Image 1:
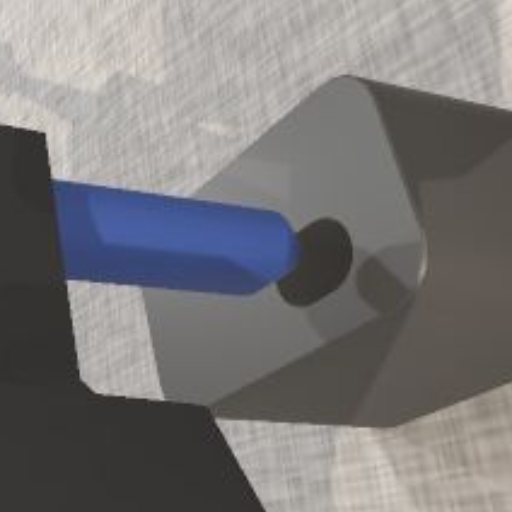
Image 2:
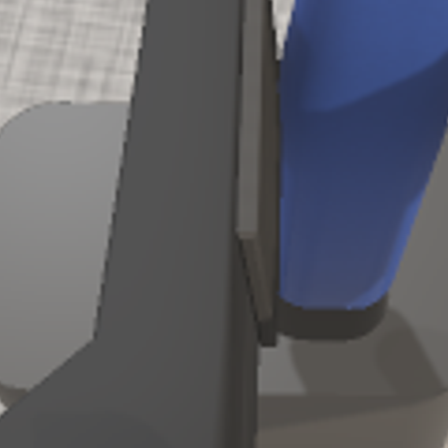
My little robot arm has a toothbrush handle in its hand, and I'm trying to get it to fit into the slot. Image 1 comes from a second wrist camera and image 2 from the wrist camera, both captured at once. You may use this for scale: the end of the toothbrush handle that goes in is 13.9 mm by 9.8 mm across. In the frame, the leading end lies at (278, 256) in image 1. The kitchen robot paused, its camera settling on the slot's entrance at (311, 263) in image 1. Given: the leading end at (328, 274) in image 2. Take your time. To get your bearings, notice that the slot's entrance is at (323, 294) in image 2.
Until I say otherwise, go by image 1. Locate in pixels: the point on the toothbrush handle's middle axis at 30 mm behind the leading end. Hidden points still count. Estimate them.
(95, 234)
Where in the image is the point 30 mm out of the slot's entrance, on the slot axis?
(128, 239)
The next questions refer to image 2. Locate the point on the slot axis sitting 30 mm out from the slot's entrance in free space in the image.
(327, 189)
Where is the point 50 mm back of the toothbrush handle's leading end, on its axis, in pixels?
(369, 80)
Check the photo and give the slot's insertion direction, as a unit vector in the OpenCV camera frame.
[-0.04, 0.44, 0.90]
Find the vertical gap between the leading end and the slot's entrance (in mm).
6.3 mm
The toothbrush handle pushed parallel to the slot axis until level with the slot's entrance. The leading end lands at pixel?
(327, 293)
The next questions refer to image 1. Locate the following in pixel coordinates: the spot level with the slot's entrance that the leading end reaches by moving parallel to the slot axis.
(314, 261)
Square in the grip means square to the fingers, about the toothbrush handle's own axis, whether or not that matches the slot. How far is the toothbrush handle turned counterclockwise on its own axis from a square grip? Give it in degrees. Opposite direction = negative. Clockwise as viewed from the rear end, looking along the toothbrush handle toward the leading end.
0
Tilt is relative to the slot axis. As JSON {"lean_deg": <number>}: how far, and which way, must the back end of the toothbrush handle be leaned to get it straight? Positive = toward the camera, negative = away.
{"lean_deg": -4}
